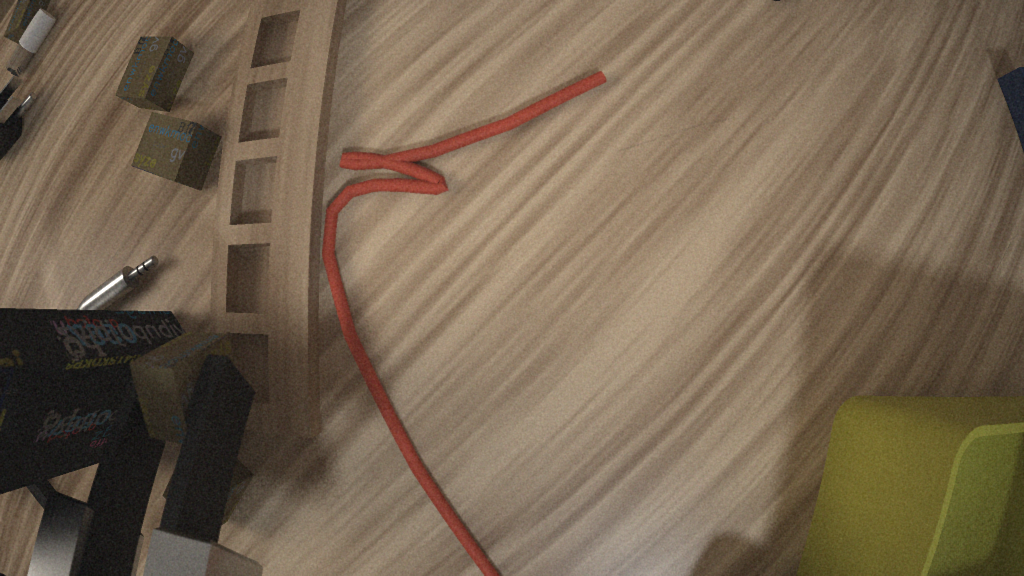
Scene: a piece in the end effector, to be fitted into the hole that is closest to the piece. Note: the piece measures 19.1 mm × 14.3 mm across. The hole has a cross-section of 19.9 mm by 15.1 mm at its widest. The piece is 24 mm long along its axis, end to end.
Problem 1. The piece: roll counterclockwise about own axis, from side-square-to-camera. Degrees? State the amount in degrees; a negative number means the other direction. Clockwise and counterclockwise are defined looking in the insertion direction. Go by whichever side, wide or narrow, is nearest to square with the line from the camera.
-29
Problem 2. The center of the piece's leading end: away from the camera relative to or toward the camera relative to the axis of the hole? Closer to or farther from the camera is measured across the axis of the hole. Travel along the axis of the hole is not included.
Away
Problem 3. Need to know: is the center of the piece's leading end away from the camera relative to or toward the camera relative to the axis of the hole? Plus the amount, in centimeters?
Away, 0.08 cm
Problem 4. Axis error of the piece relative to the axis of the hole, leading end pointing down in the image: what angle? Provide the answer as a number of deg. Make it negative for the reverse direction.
-16
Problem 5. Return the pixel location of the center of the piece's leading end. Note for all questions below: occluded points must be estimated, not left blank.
[214, 366]
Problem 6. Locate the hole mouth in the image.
[246, 367]
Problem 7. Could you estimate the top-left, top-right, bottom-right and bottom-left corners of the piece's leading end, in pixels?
[188, 331], [229, 333], [243, 402], [202, 397]
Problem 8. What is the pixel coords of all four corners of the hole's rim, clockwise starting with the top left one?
[225, 332], [267, 334], [269, 404], [228, 399]
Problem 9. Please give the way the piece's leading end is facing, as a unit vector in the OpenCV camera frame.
[0.04, -0.23, 0.97]
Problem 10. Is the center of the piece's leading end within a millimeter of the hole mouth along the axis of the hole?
No
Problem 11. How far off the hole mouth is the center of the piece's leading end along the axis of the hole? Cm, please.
1.44 cm
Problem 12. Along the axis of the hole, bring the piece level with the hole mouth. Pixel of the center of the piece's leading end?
[243, 362]
